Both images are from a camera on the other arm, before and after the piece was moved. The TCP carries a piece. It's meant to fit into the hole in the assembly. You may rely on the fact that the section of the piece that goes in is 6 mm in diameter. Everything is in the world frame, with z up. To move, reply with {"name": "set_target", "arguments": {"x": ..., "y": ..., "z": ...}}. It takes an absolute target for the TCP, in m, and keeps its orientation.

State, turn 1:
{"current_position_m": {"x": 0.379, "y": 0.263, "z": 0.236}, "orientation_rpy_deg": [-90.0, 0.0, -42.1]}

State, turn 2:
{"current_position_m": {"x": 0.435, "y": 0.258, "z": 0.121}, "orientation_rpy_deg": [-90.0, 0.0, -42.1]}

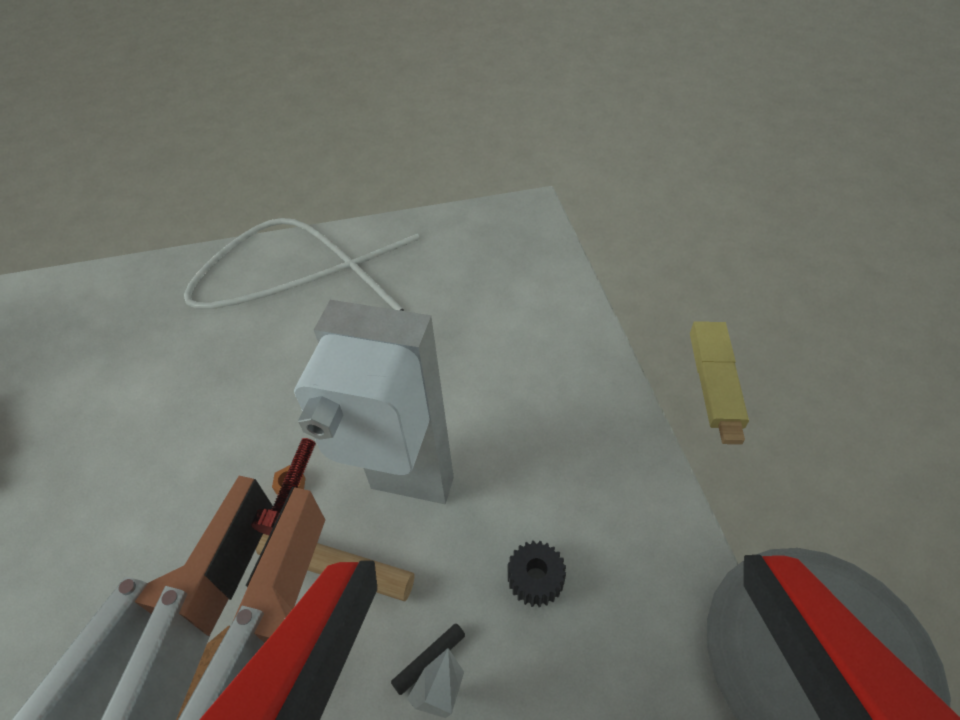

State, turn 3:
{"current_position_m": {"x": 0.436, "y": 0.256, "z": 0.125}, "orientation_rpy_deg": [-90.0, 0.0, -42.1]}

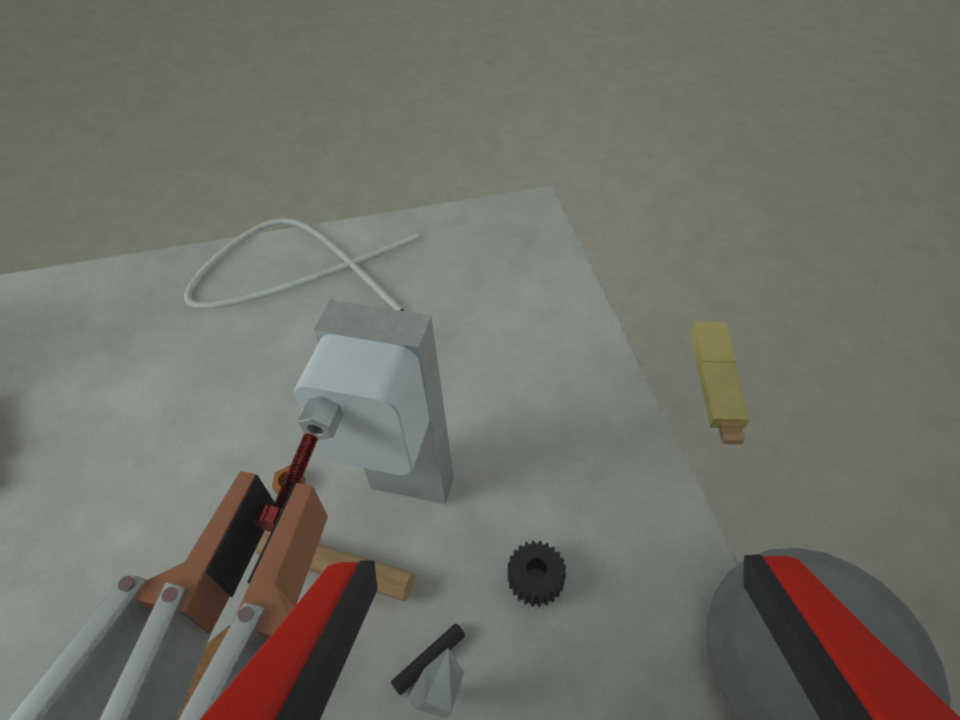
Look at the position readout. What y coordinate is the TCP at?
0.256
